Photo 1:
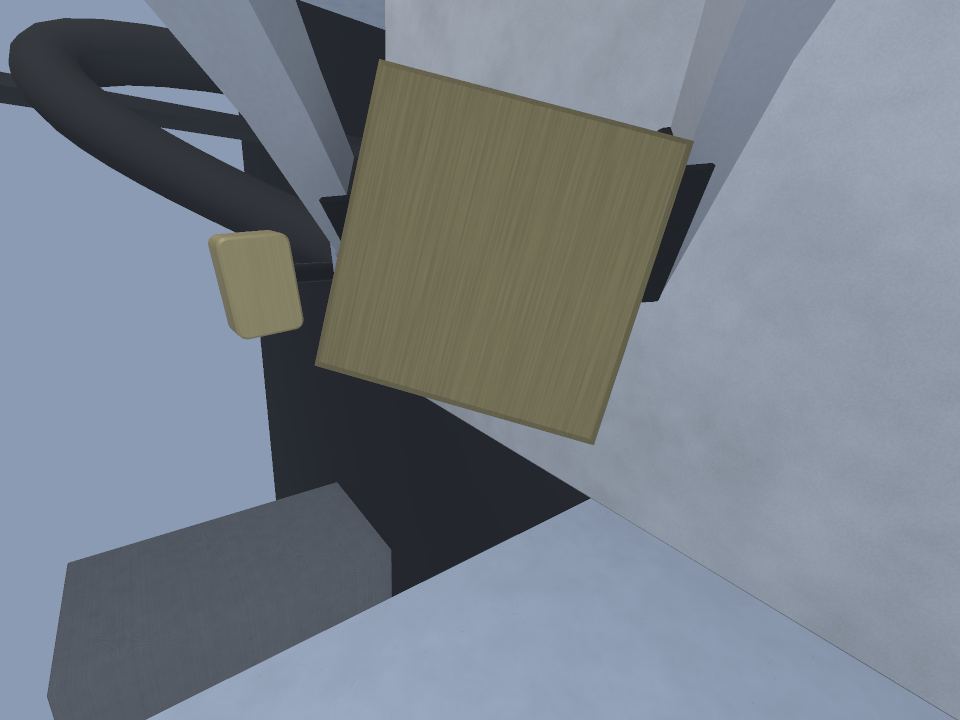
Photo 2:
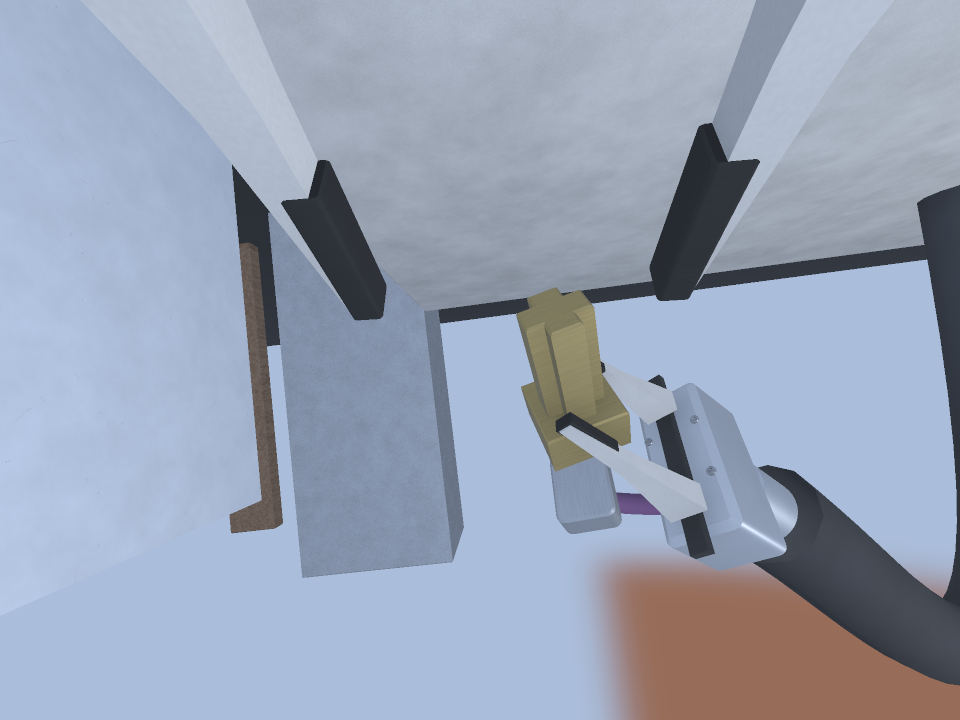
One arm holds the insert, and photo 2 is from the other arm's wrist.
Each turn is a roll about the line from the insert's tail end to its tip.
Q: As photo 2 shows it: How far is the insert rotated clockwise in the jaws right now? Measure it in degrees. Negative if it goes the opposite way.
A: -19
